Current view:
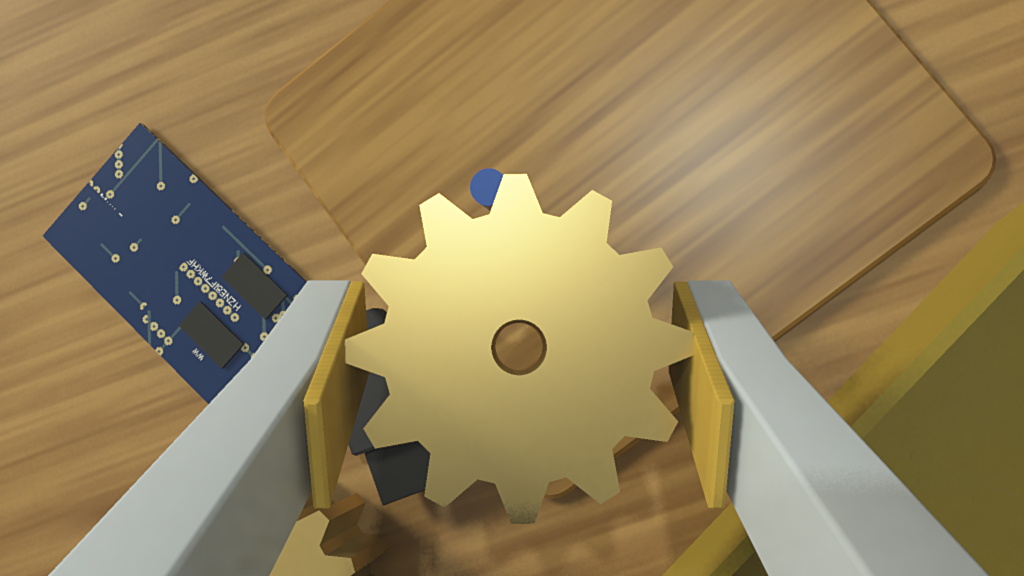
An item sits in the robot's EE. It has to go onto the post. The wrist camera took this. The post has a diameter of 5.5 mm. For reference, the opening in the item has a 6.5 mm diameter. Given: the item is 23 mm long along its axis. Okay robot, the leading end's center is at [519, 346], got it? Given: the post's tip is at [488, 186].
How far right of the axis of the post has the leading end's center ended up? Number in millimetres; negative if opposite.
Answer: +5.5
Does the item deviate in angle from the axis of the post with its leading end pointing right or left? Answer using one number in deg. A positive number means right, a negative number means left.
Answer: -9
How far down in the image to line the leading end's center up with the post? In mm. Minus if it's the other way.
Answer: -23.4
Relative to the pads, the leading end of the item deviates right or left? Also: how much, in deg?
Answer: 0°
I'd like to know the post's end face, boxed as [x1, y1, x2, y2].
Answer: [470, 168, 506, 205]
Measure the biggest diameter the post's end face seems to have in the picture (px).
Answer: 38 px
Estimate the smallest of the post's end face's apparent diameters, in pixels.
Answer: 36 px
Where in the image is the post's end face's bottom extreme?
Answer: [488, 205]
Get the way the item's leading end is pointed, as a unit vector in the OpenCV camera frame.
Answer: [0.00, 0.06, 1.00]
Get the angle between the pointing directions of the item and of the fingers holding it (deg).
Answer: 26°
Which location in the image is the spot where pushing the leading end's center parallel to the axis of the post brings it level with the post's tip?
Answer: [525, 346]
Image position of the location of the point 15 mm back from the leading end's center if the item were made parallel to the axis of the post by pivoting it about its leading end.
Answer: [500, 346]
